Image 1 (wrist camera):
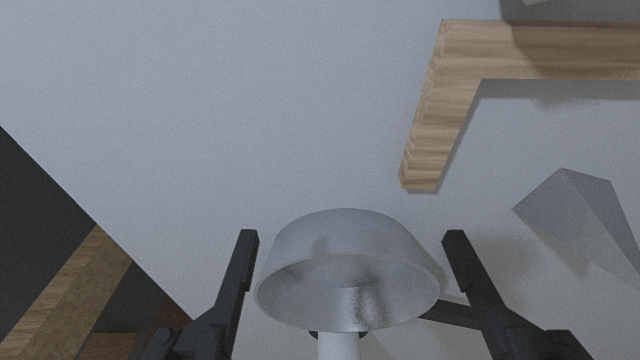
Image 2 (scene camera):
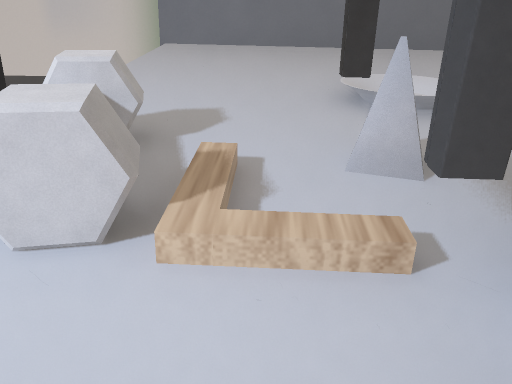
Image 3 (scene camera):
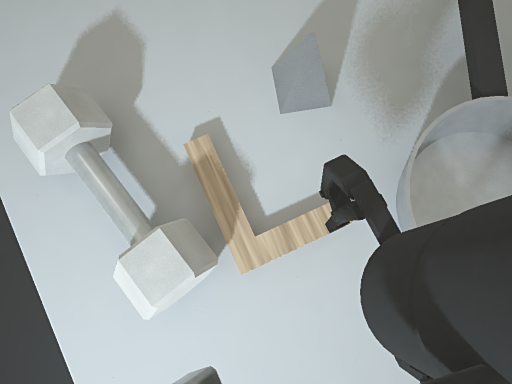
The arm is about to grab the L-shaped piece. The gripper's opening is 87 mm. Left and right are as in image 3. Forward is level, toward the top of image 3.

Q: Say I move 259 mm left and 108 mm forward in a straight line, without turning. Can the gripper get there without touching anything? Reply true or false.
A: true
